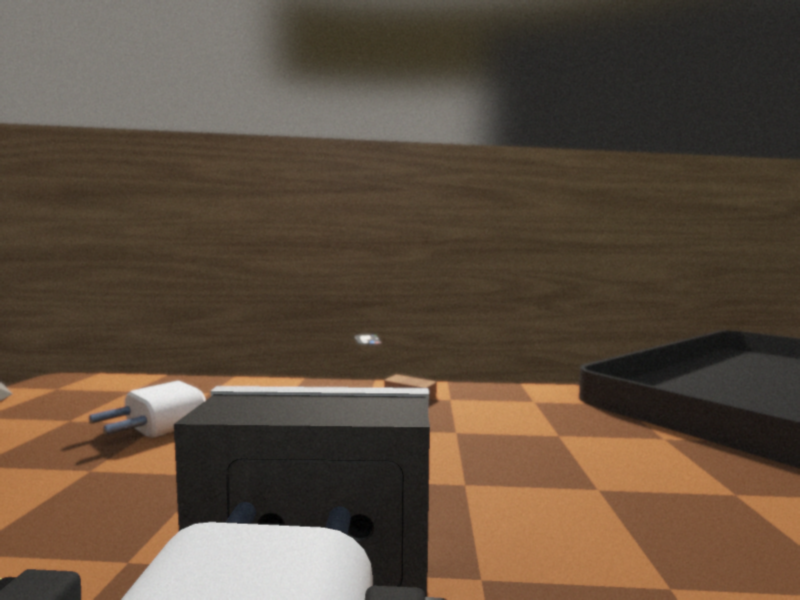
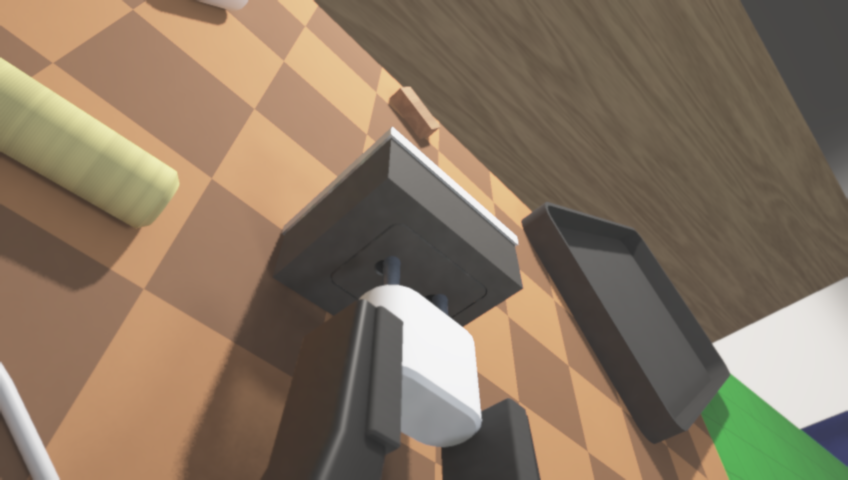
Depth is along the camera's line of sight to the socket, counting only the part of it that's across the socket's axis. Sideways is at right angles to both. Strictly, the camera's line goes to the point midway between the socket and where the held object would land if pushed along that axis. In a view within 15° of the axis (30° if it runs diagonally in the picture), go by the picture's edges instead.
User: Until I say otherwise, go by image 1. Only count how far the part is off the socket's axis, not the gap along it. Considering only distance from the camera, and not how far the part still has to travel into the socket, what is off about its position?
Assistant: It is too close to the camera
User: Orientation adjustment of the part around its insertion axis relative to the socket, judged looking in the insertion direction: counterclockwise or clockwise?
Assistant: counterclockwise
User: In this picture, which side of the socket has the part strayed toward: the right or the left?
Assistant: It has strayed toward the left.
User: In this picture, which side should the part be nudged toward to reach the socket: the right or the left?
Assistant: It should be nudged toward the right.
